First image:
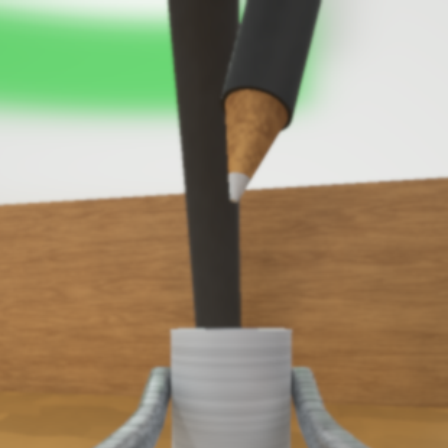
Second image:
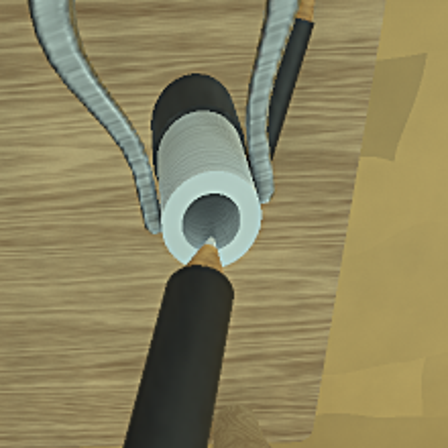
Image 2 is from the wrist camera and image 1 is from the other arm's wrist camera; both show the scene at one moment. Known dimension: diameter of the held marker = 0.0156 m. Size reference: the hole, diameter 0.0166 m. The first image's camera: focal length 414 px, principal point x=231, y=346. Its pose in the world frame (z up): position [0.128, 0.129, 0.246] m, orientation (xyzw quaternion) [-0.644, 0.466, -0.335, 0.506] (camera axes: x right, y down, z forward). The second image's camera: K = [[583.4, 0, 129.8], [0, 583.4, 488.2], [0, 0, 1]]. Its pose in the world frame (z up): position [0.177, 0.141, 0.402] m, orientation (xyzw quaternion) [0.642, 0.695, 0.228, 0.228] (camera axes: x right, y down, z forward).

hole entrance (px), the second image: x=211, y=223
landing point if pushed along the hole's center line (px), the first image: x=234, y=330
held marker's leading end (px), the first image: x=234, y=200
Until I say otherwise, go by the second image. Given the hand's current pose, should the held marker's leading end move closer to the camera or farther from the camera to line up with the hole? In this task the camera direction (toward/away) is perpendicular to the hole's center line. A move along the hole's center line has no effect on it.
farther
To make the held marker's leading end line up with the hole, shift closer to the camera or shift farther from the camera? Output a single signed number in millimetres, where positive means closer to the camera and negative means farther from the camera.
-9
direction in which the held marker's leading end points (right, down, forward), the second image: [0.21, -0.84, 0.50]
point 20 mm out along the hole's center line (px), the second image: x=217, y=259
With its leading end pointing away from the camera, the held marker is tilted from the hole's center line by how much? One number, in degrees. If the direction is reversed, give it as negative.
-5.6
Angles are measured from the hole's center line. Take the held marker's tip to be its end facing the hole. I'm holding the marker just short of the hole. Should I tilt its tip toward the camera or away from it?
Away from the camera.
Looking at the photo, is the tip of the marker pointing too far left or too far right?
It's pointing too far right.
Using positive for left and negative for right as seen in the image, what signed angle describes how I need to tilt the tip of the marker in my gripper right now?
13.8°
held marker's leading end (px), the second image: x=211, y=240
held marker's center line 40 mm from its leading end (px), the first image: x=279, y=20
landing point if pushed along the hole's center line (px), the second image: x=202, y=191
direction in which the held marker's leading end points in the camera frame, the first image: [-0.24, 0.97, -0.04]
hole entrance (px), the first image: x=231, y=329
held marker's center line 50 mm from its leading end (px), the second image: x=176, y=397
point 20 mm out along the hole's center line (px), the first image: x=231, y=243
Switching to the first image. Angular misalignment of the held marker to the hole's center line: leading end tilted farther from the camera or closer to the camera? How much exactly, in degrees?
closer, 5.5°
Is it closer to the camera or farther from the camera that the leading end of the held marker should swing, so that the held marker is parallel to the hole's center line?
farther
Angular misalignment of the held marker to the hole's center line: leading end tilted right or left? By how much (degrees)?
left, 13.9°
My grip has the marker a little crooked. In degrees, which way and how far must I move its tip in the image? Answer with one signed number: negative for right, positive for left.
-13.9°
